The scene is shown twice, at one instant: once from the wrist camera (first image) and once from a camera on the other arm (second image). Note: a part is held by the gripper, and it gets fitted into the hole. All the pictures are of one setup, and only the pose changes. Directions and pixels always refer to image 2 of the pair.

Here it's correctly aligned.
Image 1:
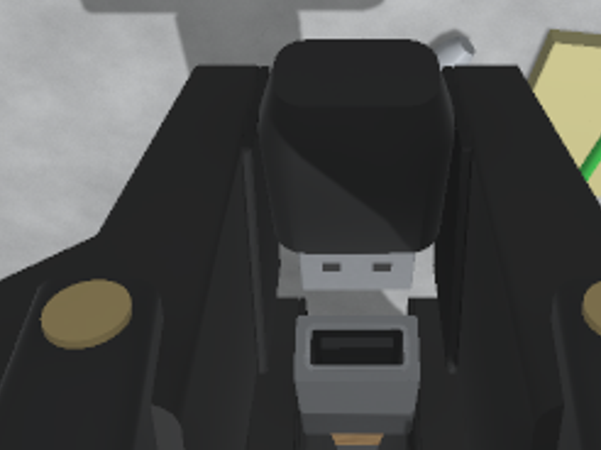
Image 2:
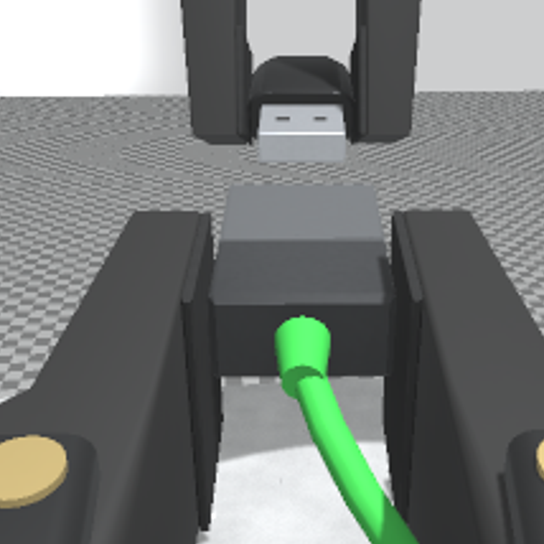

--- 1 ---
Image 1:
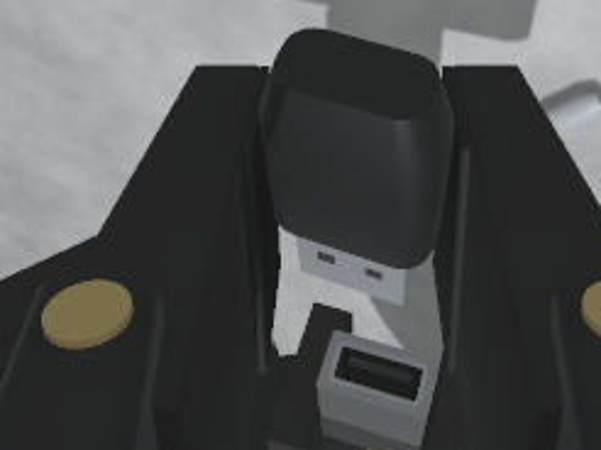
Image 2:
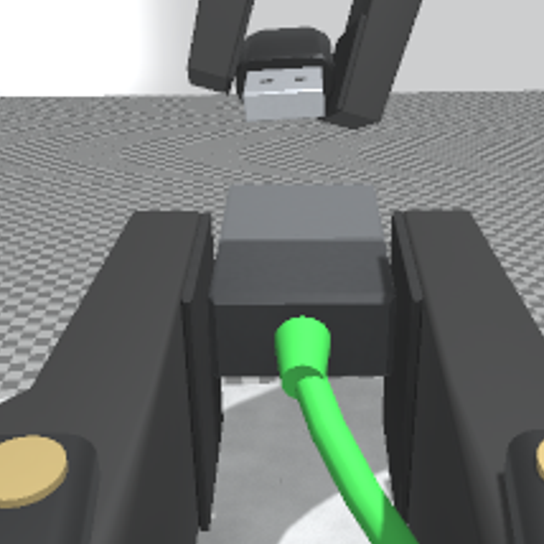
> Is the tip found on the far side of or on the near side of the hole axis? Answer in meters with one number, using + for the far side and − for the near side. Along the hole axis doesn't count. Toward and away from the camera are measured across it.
-0.0017

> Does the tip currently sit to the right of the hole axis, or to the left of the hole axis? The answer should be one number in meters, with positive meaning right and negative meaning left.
-0.0027

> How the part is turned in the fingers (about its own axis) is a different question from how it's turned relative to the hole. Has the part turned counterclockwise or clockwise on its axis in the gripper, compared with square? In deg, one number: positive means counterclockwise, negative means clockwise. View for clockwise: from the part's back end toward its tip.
-20

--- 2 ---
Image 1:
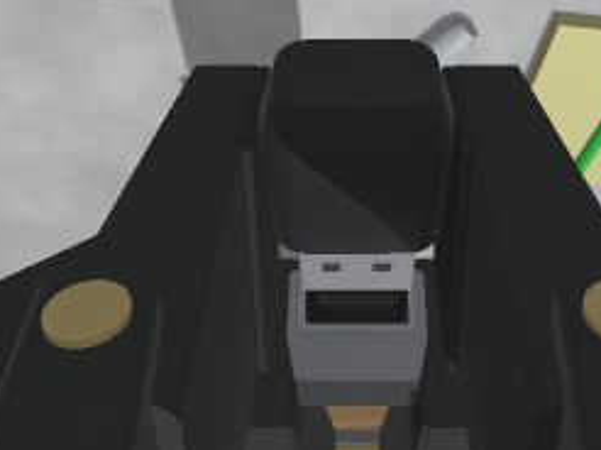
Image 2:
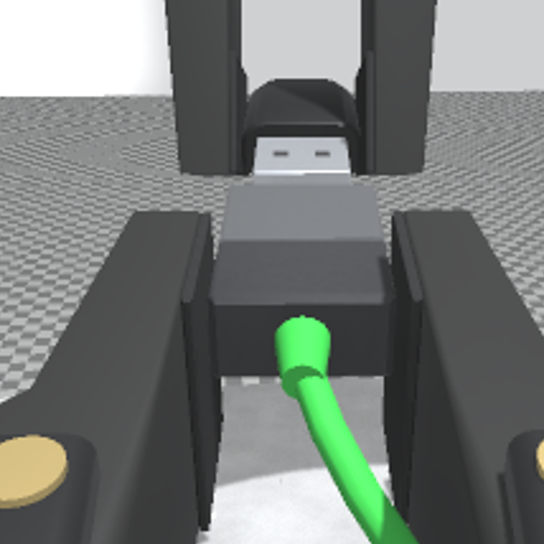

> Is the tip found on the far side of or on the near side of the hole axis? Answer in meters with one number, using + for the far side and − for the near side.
0.0000

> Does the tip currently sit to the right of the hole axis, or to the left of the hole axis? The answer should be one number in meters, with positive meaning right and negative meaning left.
0.0000

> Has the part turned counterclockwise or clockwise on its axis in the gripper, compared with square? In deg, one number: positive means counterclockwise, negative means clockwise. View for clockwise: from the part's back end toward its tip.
0

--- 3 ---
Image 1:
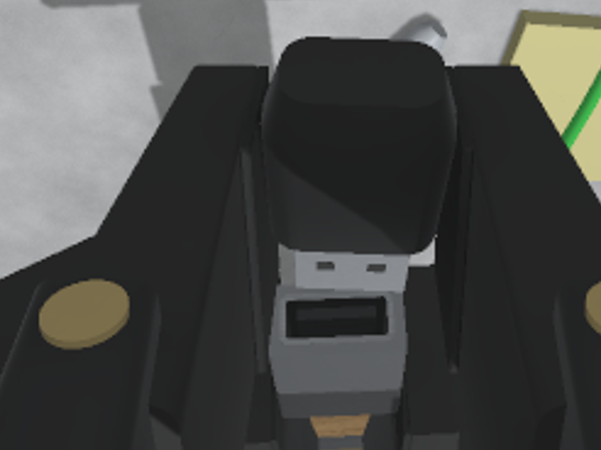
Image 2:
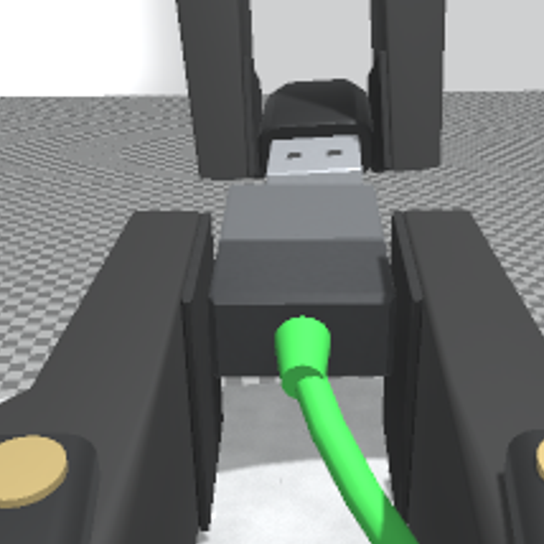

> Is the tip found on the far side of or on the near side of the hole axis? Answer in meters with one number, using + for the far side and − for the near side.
0.0008

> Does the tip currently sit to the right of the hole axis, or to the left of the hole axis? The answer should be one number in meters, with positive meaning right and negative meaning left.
0.0016

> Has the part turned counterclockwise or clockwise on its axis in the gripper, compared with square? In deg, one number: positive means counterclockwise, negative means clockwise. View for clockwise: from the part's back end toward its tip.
-2

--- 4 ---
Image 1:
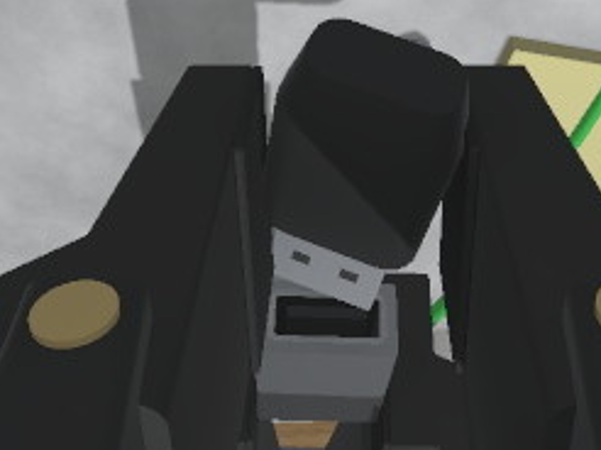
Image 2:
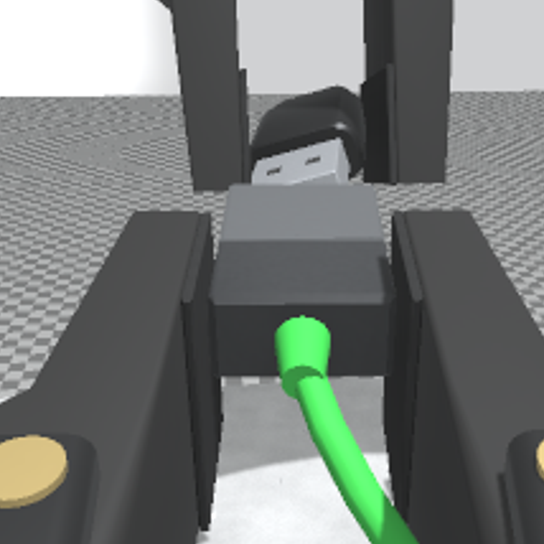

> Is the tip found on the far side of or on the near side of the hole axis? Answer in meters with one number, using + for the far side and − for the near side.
0.0012

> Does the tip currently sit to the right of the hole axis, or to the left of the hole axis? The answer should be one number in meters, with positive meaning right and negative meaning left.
-0.0009

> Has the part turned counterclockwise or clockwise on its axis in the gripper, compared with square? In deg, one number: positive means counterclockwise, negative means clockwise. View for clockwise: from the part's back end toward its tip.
-18
